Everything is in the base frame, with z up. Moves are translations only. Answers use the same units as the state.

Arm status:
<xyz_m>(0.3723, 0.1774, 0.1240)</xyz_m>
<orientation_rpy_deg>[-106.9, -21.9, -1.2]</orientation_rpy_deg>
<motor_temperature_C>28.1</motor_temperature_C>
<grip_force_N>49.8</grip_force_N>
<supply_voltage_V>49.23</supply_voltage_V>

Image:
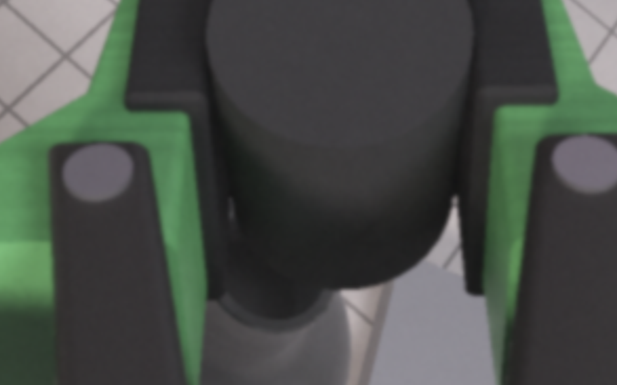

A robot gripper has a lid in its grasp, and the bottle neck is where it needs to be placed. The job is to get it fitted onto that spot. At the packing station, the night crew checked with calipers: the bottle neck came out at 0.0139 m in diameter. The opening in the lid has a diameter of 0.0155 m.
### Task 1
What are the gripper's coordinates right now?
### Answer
(0.3723, 0.1774, 0.1240)

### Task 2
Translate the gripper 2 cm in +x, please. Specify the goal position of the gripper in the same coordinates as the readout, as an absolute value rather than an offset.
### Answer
(0.3923, 0.1774, 0.1240)
